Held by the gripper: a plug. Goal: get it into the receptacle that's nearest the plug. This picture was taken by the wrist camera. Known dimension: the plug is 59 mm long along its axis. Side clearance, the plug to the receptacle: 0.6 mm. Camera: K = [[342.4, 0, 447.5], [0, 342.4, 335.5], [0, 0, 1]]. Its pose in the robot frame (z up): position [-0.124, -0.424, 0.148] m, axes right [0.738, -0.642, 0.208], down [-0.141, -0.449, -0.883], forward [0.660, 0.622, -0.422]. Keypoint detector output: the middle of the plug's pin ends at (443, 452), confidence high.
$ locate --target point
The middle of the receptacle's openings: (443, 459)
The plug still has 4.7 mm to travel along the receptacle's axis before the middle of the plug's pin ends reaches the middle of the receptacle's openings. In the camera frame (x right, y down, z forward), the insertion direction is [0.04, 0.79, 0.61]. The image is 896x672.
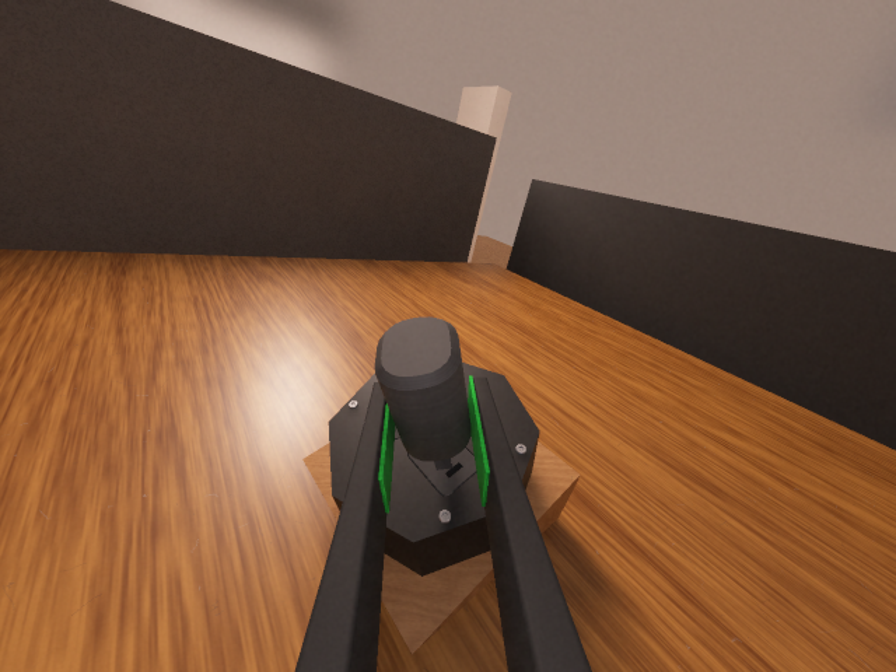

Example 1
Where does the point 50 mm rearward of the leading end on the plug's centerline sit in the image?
(421, 366)

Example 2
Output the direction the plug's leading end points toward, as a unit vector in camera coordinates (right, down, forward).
[0.12, 0.74, 0.66]

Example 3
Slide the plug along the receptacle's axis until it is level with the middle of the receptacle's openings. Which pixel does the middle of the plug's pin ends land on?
(444, 459)

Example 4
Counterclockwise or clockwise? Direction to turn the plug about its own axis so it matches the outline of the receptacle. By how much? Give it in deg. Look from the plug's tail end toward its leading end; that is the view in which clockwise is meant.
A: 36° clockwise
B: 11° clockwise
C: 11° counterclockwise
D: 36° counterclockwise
D

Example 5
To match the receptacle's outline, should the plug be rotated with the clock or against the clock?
against

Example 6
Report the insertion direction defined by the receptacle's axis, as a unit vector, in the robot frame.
[0.33, 0.00, -0.95]

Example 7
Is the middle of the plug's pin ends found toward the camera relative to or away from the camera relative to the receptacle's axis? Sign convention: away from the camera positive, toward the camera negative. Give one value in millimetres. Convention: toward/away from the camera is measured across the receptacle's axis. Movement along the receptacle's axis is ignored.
0

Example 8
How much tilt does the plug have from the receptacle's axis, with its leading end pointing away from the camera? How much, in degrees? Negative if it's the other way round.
3

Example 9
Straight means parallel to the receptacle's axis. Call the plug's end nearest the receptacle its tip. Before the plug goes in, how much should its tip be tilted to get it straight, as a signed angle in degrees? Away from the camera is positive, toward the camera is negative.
-3°

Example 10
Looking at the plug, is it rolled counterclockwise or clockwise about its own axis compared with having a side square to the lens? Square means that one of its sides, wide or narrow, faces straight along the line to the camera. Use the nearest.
clockwise

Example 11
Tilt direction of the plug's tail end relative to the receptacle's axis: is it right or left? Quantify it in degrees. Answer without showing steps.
left, 5°

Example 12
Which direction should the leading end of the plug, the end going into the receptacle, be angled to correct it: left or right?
left

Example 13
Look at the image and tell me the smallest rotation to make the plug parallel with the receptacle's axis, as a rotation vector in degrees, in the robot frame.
[0, 6, 0]

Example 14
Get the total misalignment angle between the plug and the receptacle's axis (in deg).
6°
